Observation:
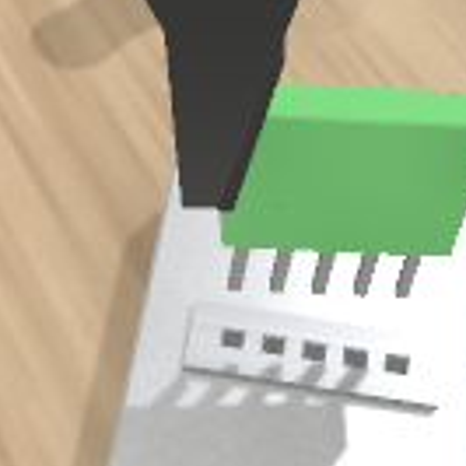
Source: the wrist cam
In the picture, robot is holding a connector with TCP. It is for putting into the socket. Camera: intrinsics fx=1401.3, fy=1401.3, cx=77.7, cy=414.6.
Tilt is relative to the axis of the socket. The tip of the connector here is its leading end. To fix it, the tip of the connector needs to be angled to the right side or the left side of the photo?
It needs to be angled to the right side.
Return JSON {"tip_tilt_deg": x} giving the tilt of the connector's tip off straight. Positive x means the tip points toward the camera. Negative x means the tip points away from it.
{"tip_tilt_deg": 5}
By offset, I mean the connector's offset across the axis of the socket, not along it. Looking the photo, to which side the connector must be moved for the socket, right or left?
Right
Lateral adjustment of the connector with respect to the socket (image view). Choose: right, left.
Right
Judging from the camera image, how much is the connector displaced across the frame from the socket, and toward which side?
1 mm toward the left
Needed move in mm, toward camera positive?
3 mm
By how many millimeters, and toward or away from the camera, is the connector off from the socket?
3 mm away from the camera.
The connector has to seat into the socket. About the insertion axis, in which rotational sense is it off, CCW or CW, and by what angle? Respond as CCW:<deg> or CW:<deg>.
CCW:11
